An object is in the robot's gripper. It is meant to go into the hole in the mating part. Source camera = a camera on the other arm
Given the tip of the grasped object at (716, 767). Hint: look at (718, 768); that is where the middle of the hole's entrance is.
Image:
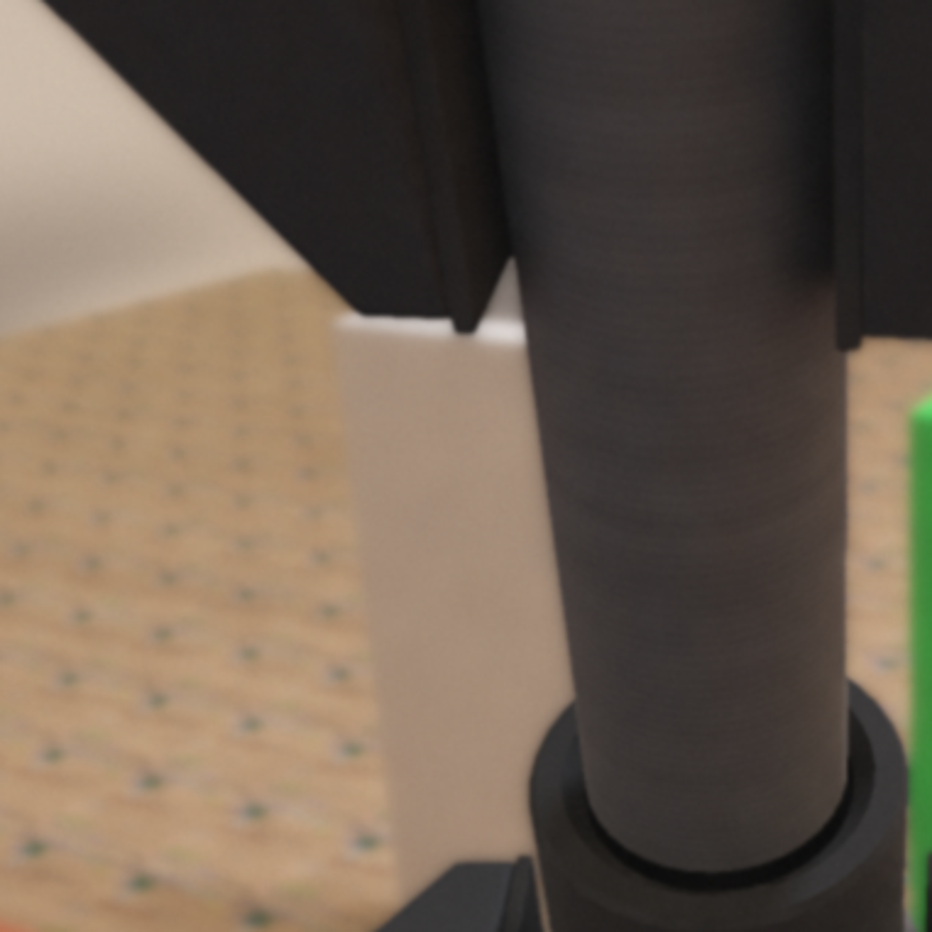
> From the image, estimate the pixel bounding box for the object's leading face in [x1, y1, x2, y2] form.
[586, 675, 846, 870]
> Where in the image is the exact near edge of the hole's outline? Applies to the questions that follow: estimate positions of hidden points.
(725, 876)
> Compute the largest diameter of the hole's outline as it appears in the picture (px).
271 px
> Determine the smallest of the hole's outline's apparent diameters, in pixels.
203 px
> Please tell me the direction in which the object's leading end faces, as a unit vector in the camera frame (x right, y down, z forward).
[0.02, 0.78, 0.62]
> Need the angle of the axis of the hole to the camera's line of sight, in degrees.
42°
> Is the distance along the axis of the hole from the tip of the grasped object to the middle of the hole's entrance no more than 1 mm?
yes
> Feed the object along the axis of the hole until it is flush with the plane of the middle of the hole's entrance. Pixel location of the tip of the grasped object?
(716, 769)
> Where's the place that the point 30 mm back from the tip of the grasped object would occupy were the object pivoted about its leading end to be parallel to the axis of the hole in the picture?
(682, 245)
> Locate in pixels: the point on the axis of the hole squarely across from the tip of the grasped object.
(718, 766)
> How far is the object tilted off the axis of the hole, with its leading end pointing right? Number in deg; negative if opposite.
0
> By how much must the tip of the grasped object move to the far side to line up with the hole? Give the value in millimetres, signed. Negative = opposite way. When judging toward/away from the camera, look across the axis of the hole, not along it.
0.0
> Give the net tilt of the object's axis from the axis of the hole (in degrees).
0°
